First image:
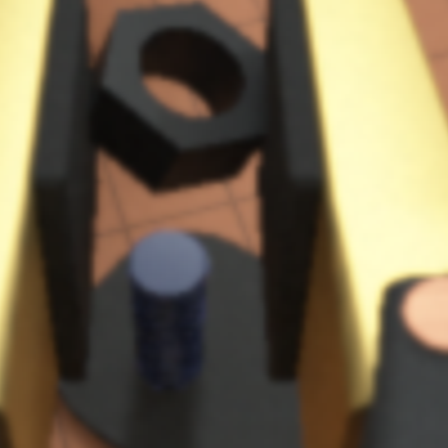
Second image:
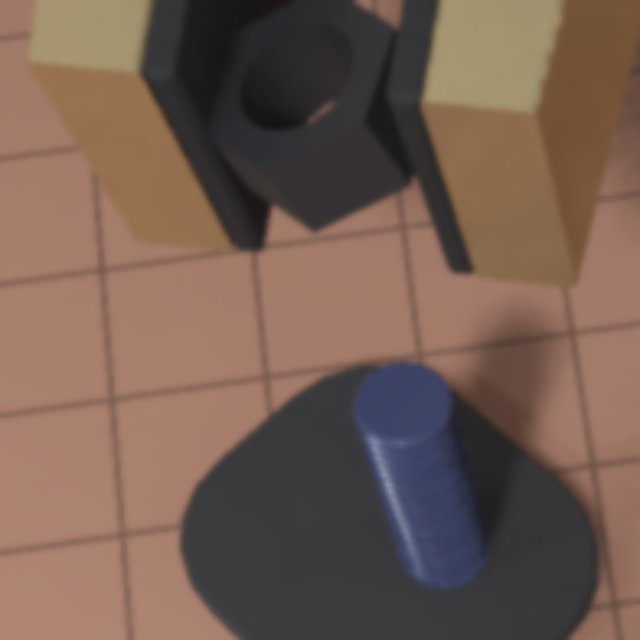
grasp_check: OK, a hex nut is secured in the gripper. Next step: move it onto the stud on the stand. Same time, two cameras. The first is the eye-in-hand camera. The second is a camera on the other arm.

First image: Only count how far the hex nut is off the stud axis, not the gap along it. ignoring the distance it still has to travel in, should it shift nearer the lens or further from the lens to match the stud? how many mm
further from the lens, 3 mm
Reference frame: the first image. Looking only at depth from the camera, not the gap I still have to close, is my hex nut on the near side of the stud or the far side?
It's on the near side.
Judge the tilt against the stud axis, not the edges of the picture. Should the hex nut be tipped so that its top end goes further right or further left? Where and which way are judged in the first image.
left
